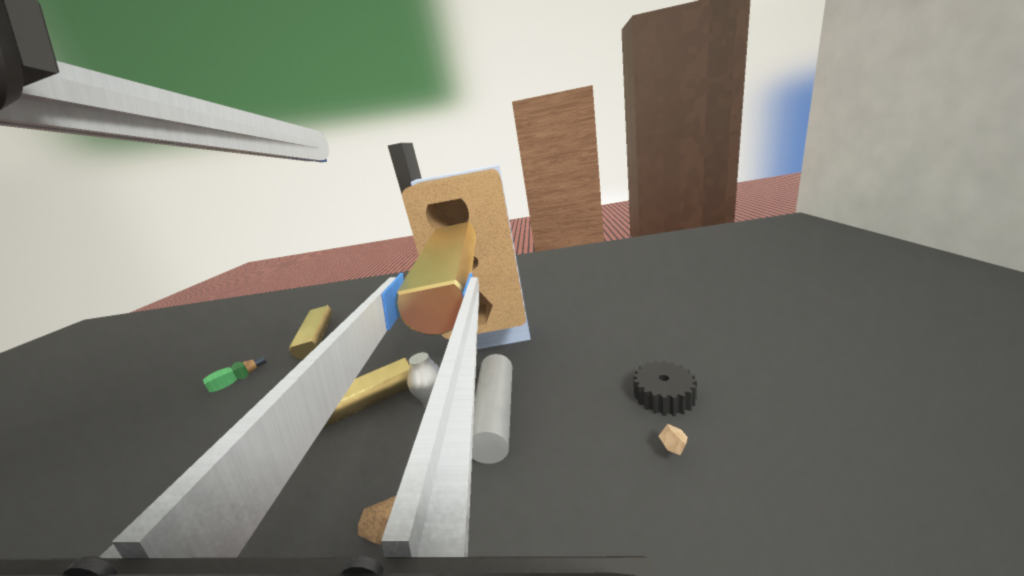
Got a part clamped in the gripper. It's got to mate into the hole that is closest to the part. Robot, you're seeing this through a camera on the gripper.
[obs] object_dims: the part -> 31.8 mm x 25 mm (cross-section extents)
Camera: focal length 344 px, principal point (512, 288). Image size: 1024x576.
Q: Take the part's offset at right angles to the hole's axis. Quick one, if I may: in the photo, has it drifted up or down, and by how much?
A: Down, 12 mm
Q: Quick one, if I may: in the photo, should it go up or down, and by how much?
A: Up, 12 mm
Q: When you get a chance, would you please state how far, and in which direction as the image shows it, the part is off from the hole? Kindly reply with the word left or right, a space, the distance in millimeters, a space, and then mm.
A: right 8 mm
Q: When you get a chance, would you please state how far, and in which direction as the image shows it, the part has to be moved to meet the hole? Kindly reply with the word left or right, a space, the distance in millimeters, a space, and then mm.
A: left 8 mm
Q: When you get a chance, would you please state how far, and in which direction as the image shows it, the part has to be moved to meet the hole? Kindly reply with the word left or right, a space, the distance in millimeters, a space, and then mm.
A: left 8 mm
